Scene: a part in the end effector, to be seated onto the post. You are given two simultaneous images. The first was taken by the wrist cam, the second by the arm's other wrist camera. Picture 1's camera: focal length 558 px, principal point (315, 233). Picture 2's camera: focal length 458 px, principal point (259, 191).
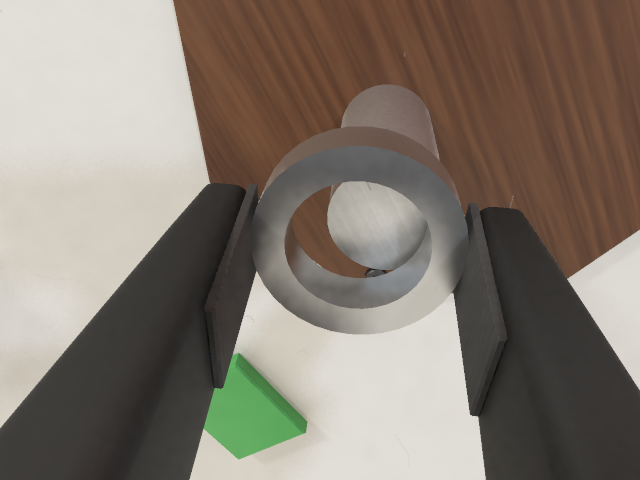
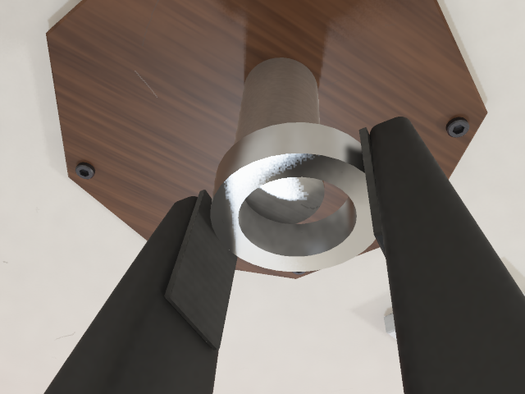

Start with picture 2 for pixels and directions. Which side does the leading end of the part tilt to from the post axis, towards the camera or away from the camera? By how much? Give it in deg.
towards, 2°

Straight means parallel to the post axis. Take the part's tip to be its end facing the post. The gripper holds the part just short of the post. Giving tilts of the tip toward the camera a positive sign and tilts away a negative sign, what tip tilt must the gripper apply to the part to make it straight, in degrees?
-2°

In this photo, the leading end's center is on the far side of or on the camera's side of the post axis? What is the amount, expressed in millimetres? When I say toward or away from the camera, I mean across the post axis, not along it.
camera's side, 2.3 mm
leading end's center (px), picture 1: (359, 221)
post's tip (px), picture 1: (388, 220)
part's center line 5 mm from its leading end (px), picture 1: (358, 237)
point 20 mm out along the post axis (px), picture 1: (390, 299)
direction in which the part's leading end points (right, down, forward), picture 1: [0.10, -0.48, 0.87]
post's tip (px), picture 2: (275, 192)
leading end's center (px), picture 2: (295, 187)
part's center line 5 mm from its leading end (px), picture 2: (296, 206)
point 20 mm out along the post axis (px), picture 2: (271, 273)
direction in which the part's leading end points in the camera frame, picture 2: [0.03, -0.70, 0.71]
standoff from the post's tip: 0.9 mm
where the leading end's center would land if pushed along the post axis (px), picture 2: (295, 184)
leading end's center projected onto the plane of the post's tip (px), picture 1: (359, 218)

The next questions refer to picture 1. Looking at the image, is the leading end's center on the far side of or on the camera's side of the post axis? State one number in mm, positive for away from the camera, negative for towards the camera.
-0.2
